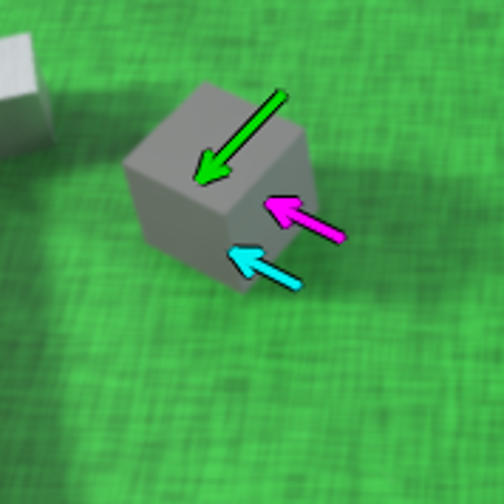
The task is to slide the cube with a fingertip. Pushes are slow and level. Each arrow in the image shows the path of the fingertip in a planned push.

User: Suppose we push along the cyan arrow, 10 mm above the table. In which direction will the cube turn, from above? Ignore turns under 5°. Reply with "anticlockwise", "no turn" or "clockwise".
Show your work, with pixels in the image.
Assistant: The push goes from (297, 285) to (234, 252).
In the image, it goes mostly left.
The center of mass is at (223, 186). Projected to the push's height, it's at (228, 208).
The push's line passes below the center of mass.
Pushing left, below the center of mass, turns it clockwise.
Answer: clockwise
